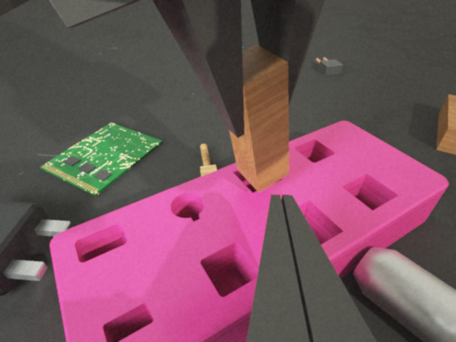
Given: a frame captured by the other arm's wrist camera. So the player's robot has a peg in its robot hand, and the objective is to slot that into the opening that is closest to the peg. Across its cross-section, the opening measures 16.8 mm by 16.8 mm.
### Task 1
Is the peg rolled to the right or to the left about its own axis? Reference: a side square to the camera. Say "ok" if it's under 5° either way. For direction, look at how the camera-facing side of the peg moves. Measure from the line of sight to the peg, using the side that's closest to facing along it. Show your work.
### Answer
Across its lower end, its midline runs from [248, 180] to [277, 162]
Square to the camera, that would run from [244, 173] to [281, 169]
So it's rolled about 31° to the right
Final answer: Right
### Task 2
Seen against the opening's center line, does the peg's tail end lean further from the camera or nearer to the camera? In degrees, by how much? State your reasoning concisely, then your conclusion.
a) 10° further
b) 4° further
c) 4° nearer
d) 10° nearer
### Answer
If it were straight, the peg would be seen about 49° from end-on
It's seen about 39° from end-on
Its tail end leans 49 - 39 = 10° nearer to the camera, so its lower end points further from the camera
Final answer: d
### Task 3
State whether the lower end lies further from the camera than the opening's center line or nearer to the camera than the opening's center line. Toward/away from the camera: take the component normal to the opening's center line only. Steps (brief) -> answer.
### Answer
Lower end at [263, 171], opening at [257, 175]
Gap along the axis ≈ 8.5 mm
Pushed straight in, it lands at [261, 185]
Its miss has a component of 9.7 px nearer to the camera
Scale that way ≈ 1.42 px/mm
Offset = 9.7 / 1.42 = 6.8 mm
Final answer: Nearer
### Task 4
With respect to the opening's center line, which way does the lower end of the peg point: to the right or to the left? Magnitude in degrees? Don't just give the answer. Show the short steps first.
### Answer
Lower end at [263, 171]
50 mm back along its center line: [251, 73]
If it were straight, that would be at [272, 60]
The difference has a component of 19.6 px to the left
At about 3.05 px/mm, that's 19.6 / 3.05 = 6.4 mm
Its tail end leans asin(6.4 / 50) = 7° that way, so its lower end points to the right
Final answer: Right, 7°
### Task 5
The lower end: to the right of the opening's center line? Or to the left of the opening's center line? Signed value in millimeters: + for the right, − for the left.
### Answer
+2.6
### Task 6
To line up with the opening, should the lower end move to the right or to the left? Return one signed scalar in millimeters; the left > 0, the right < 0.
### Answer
+2.6
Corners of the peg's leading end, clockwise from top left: [237, 169], [266, 152], [289, 173], [259, 192]
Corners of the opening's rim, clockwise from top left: [233, 171], [261, 160], [281, 179], [252, 192]
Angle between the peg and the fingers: 0°
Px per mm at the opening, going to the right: 2.1
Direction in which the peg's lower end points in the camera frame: [0.16, 0.63, 0.76]
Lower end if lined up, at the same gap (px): [258, 161]
